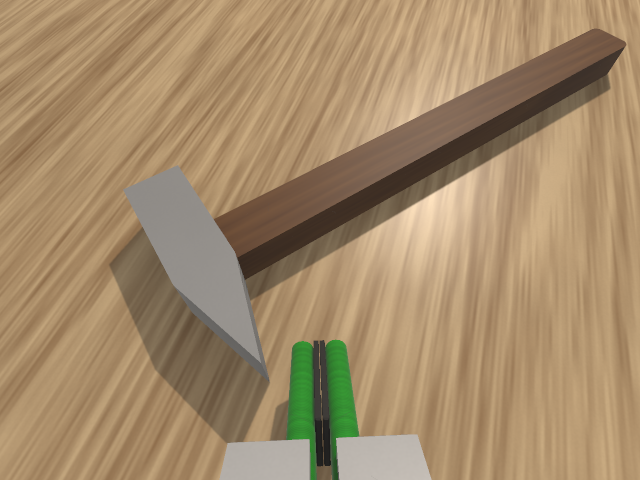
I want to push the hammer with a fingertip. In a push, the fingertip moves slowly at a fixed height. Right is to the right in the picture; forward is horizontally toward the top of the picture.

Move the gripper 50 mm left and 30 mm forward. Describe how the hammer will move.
It slides, and turns clockwise by about 35° (seen from above).

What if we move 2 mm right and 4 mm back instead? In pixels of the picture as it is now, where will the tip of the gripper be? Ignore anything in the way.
[326, 373]

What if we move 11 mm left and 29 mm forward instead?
[288, 278]

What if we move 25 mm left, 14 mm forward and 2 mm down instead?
[244, 320]
